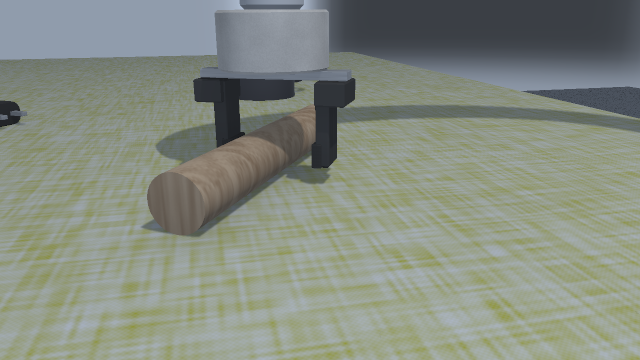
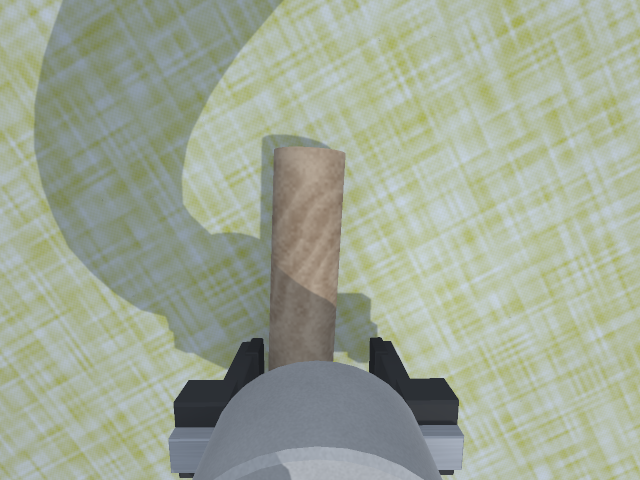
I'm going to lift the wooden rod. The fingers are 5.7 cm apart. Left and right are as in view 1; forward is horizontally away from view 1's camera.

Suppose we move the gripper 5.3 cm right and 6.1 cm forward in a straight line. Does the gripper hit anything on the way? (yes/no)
yes
